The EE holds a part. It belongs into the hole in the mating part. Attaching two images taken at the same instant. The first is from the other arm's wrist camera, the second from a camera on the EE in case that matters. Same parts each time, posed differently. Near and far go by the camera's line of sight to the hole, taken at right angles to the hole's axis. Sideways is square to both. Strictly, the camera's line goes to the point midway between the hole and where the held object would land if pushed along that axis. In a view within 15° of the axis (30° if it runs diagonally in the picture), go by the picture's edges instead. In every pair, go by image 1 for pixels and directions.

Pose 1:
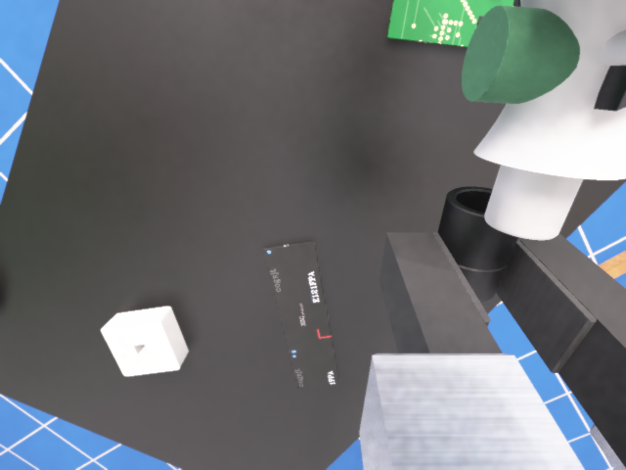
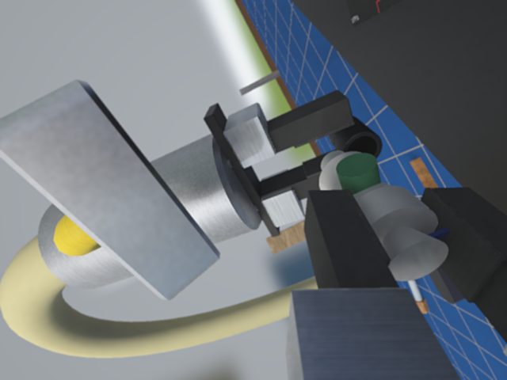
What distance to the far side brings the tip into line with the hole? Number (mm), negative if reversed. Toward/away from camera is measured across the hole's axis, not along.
+12.2
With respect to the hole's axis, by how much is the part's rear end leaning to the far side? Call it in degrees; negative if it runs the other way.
+6
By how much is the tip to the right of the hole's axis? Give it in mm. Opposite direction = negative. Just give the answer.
+8.0
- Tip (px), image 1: (518, 226)
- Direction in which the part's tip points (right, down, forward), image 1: [-0.05, 0.89, 0.45]

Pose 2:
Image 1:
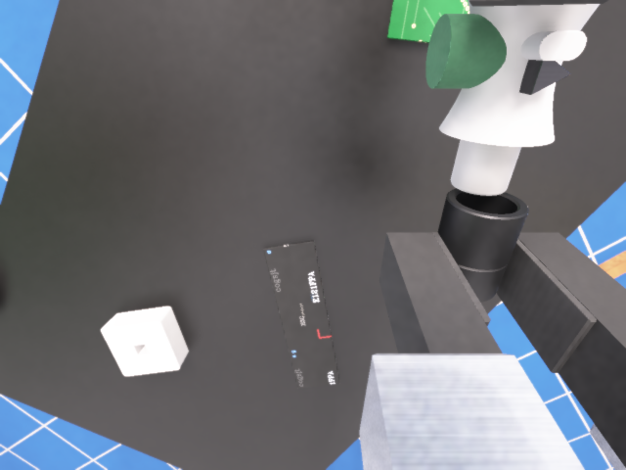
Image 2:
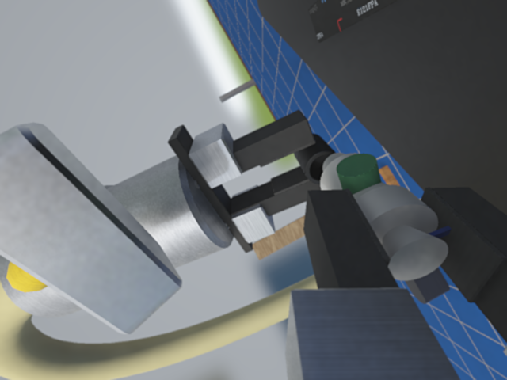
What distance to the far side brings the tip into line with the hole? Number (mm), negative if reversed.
-4.9
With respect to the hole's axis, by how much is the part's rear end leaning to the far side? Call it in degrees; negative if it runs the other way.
0
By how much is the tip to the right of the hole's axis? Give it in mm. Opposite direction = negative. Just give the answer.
-3.1
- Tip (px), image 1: (477, 185)
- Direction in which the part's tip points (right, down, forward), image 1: [0.00, 0.85, 0.52]

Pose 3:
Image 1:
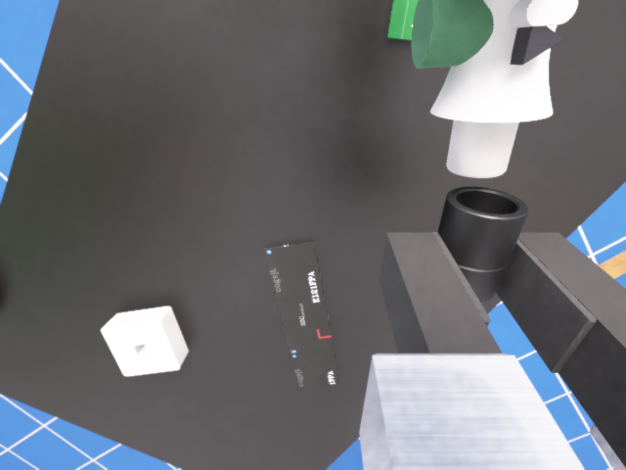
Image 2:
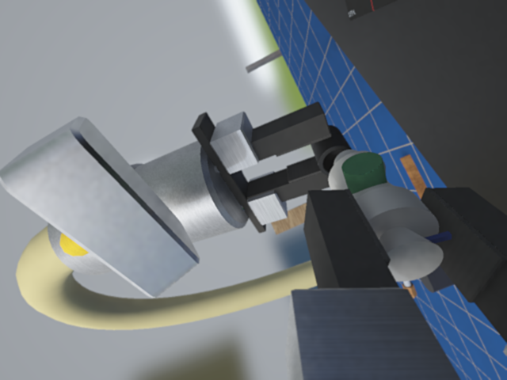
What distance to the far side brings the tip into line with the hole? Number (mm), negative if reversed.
-2.2
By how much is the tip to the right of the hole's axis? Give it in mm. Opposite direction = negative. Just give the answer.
-4.6
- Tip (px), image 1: (474, 168)
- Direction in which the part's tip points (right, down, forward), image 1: [0.06, 0.86, 0.51]

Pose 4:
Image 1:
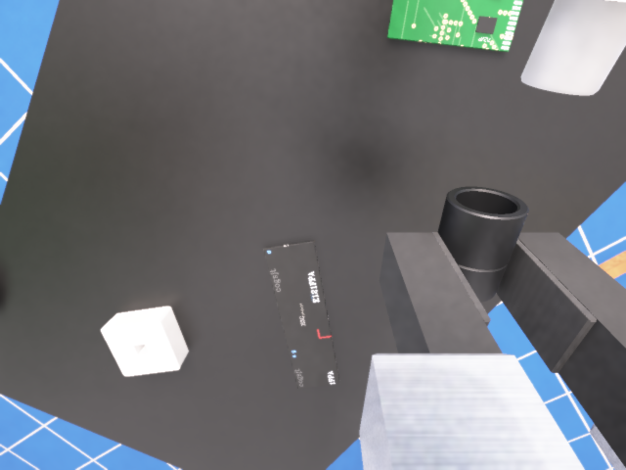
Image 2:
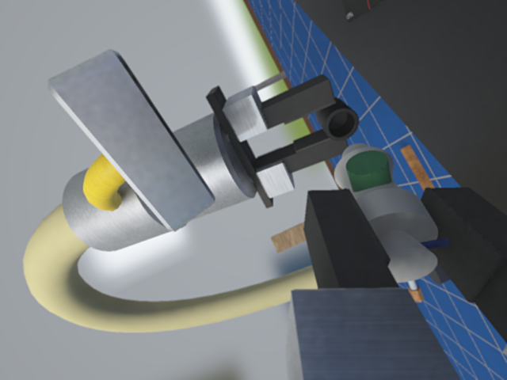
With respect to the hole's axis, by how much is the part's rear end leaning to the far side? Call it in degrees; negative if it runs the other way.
-4
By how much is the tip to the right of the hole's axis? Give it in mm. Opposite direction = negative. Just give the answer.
+5.9
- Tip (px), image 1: (556, 86)
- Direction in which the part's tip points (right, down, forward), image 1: [-0.07, 0.78, 0.62]
